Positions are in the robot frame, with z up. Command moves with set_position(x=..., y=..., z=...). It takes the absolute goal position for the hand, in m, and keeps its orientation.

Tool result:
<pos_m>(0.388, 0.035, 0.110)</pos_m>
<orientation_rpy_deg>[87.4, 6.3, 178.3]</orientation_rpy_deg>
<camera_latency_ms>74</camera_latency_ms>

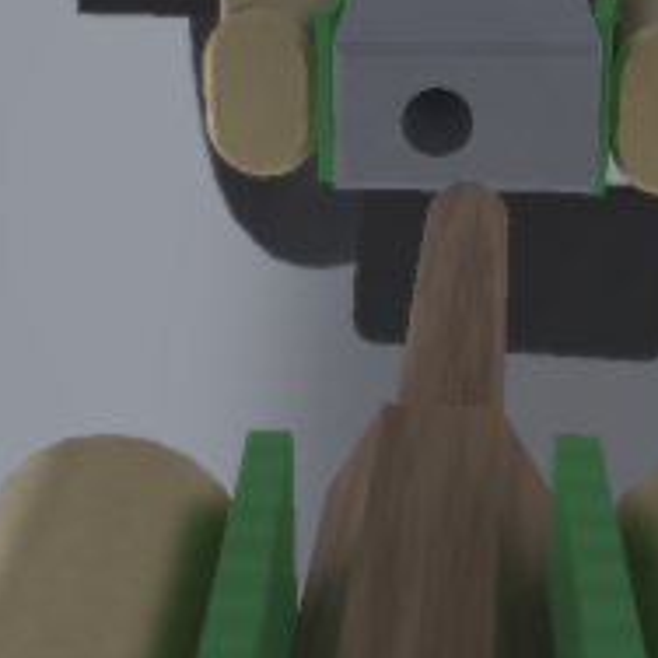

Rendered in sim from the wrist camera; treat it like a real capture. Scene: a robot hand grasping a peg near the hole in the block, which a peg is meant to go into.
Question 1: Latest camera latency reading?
74 ms
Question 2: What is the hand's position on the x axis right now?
0.388
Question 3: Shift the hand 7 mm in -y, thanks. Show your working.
Now at (0.388, 0.035, 0.110)
Move by (0.000, -0.007, 0.000)
x: 0.388 + 0.000 = 0.388
y: 0.035 - 0.007 = 0.028
z: 0.110 + 0.000 = 0.110
So: set_position(x=0.388, y=0.028, z=0.110)
